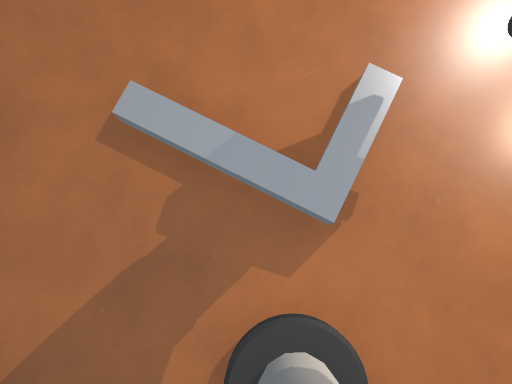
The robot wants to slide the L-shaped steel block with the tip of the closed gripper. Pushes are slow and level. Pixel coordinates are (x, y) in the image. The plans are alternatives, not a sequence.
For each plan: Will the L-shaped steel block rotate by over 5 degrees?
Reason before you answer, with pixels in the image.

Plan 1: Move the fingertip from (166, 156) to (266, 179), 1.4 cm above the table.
Center of mass: (273, 144)
Looking along the push, its line passes 2.6 cm right of the center of mass.
The fingertip meets that side 77° from head-on, so it slides along it, and the force ends up near the center of mass.
Answer: No.

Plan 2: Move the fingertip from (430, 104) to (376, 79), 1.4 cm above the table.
Center of mass: (273, 144)
Looking along the push, its line passes 7.4 cm right of the center of mass.
Pushing on the right turns it counterclockwise.
Answer: Yes.

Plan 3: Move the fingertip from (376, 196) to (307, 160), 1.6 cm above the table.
Center of mass: (273, 144)
The line of the push goes through the center of mass.
That leaves almost no lever to turn it.
Answer: No.
